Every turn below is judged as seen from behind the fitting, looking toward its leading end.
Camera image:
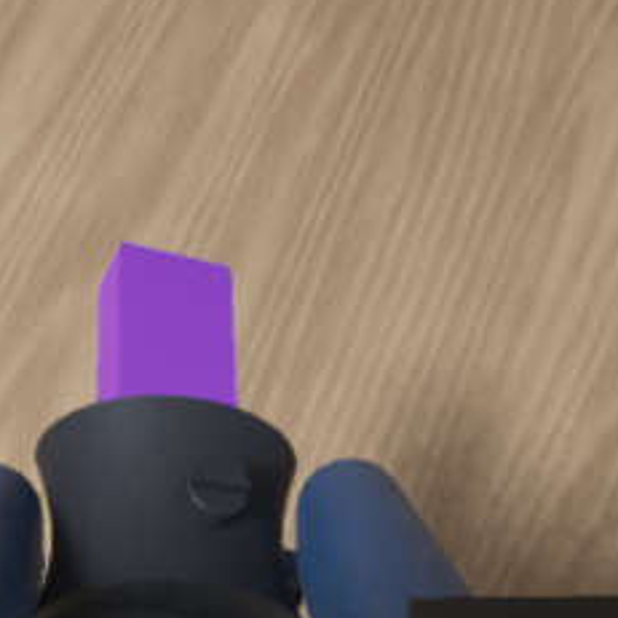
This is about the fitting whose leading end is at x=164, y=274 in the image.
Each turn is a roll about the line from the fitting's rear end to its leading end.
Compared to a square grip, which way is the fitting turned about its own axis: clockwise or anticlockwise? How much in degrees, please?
20° clockwise
